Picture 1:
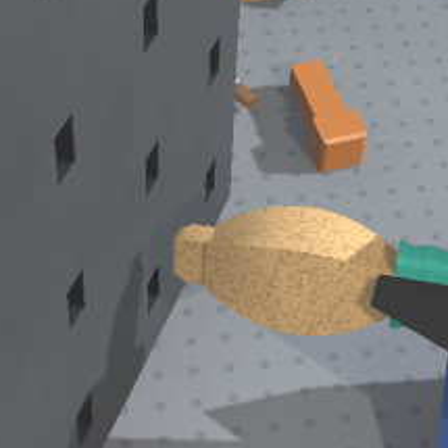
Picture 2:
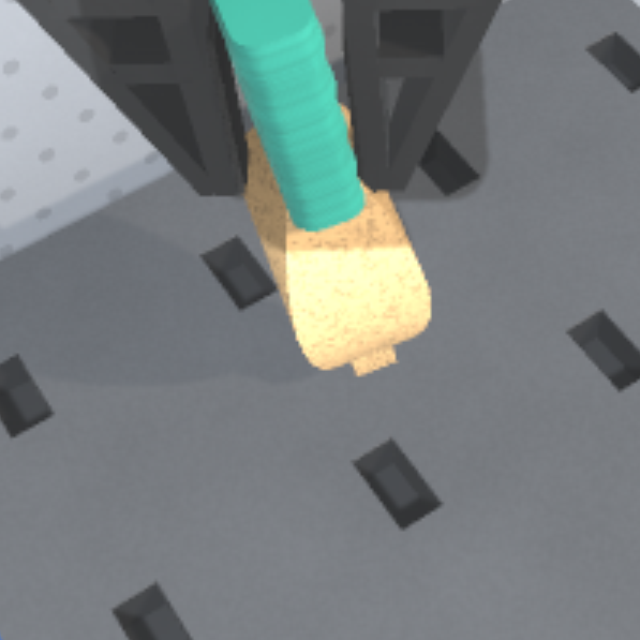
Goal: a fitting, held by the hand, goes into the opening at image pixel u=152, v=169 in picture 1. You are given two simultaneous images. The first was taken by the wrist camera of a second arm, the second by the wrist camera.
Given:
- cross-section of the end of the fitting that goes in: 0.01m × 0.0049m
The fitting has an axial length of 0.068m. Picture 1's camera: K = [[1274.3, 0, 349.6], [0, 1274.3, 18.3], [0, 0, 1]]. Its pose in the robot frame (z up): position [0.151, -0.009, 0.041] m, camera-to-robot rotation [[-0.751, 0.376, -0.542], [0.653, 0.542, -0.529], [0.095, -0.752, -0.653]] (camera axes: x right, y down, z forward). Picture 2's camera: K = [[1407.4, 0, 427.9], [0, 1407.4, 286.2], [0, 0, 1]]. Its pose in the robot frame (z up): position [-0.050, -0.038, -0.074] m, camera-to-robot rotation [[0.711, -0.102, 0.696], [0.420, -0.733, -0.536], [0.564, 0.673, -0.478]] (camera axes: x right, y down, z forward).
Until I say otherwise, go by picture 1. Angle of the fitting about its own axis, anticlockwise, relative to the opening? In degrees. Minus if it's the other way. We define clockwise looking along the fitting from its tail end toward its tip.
-14

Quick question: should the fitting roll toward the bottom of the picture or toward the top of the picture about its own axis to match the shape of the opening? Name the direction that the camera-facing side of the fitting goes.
down
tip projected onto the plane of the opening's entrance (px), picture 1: (141, 240)

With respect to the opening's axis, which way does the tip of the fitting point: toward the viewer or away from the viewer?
toward

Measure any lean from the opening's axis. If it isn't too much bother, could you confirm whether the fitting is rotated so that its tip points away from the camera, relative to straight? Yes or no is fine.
No
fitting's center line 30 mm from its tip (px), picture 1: (331, 274)
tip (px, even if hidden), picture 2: (365, 341)
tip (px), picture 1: (176, 251)
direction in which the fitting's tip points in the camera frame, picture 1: [-0.99, -0.13, 0.10]

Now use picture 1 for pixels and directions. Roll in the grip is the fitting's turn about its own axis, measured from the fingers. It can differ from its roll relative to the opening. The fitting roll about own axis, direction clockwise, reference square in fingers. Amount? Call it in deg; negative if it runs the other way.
-20
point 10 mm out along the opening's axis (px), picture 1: (202, 184)
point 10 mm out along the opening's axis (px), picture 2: (392, 442)
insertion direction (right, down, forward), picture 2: [0.02, 0.57, 0.82]

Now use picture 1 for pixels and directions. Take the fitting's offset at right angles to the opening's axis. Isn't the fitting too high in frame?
No

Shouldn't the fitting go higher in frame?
Yes
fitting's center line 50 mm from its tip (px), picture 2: (289, 100)
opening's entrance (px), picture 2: (396, 482)

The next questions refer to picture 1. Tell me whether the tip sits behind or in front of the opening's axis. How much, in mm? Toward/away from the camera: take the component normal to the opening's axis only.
behind, 8.0 mm
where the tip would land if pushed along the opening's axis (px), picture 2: (368, 373)
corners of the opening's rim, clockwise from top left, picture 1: (158, 140), (158, 178), (146, 198), (145, 160)

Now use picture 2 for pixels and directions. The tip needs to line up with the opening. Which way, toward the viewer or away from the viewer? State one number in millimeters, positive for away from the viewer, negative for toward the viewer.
-15.3

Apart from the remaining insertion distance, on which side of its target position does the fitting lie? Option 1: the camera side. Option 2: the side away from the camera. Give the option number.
2
